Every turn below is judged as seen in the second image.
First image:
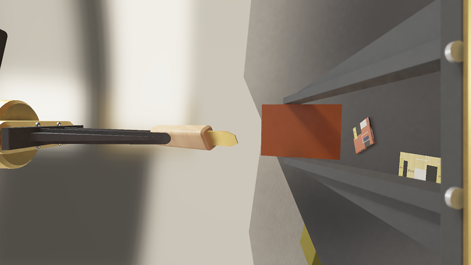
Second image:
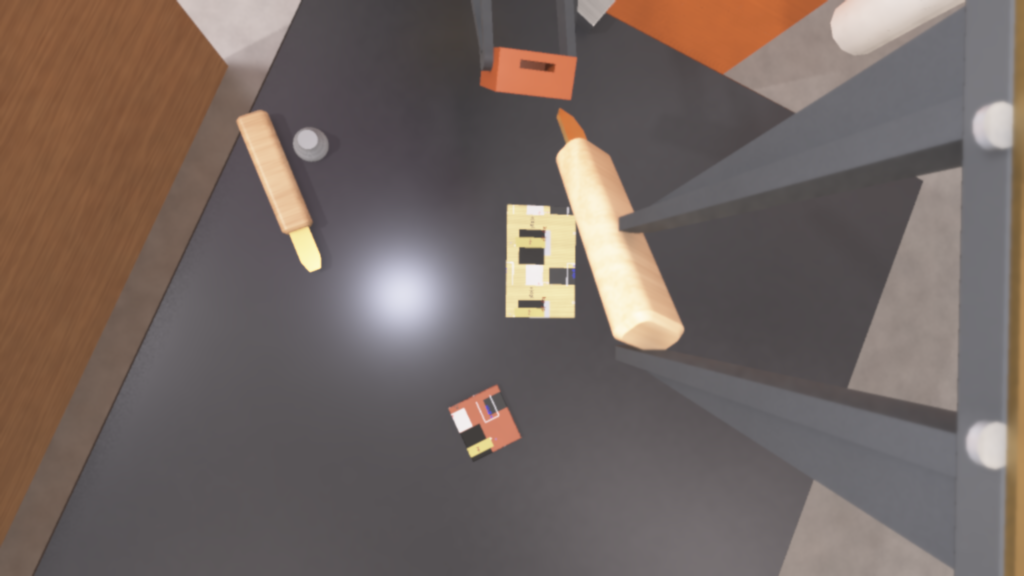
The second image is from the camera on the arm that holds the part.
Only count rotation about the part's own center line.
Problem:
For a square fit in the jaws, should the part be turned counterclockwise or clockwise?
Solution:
counterclockwise
